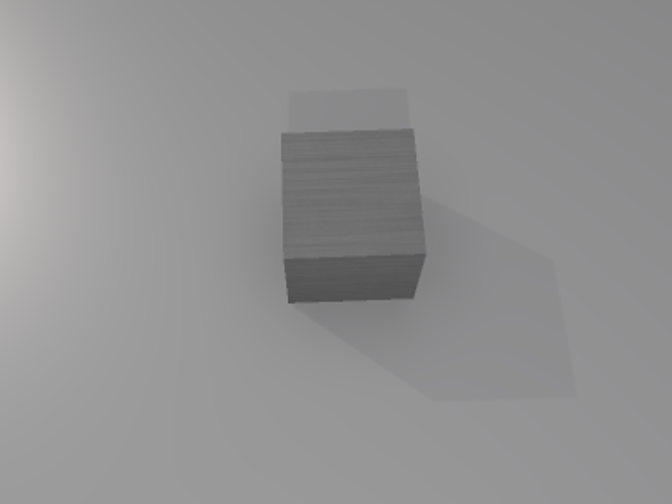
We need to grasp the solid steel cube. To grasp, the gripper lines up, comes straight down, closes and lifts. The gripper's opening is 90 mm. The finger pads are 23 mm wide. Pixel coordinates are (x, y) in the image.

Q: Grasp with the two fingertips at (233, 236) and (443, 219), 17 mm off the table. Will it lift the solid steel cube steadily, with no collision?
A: Yes.
